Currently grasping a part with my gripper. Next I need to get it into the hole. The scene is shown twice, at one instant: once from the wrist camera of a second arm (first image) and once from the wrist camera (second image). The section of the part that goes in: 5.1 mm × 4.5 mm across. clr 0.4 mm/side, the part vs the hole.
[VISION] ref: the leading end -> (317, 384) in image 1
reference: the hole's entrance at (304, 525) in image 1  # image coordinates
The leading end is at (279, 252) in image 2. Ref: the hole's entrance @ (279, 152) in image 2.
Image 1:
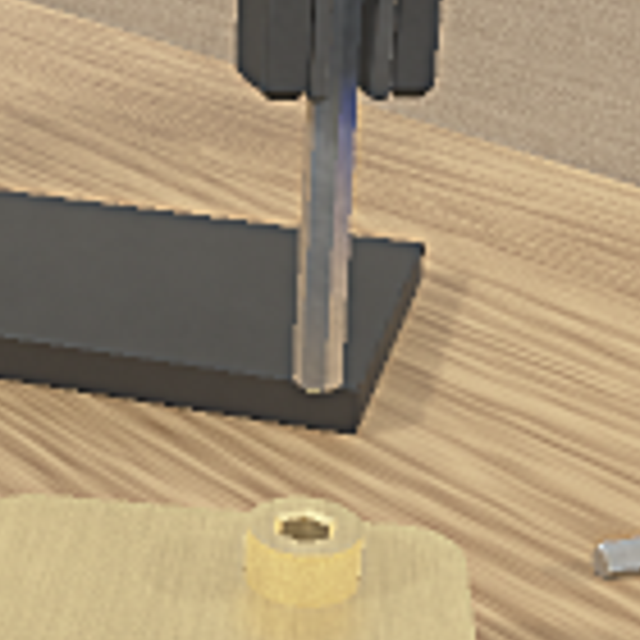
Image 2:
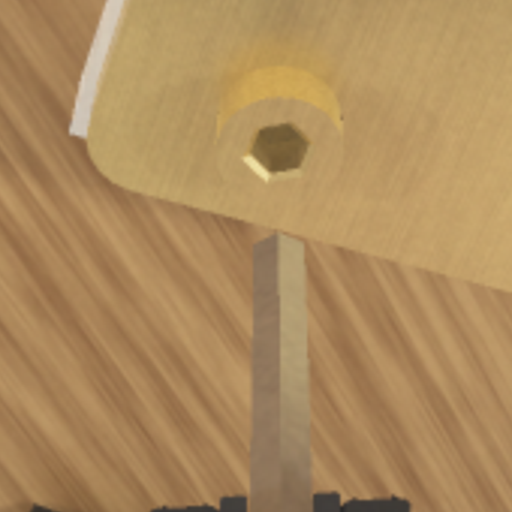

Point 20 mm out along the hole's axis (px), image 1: (316, 356)
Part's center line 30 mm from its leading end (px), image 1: (331, 102)
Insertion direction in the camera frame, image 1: [-0.04, 0.94, 0.33]
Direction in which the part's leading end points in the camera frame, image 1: [-0.02, 0.96, 0.26]
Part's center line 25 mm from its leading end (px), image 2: (281, 474)
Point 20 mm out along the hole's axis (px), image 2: (282, 276)
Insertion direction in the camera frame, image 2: [-0.07, -0.43, 0.90]
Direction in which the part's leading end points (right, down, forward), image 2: [-0.07, -0.49, 0.87]
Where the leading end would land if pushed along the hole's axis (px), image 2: (277, 150)
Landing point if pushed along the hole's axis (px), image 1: (307, 526)
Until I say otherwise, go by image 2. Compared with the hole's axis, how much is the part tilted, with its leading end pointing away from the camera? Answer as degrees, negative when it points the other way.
-4
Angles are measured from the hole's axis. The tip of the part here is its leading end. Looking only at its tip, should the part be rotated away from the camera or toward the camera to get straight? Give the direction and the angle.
Away from the camera, 4°
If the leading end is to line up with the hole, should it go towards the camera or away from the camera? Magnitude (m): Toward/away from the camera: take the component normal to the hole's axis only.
Away, 0.0002 m
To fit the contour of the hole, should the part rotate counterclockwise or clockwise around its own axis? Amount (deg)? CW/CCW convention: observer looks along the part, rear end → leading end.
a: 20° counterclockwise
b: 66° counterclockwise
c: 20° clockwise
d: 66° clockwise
c
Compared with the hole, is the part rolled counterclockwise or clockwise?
Counterclockwise
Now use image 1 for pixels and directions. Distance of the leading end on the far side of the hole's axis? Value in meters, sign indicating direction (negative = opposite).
-0.0001
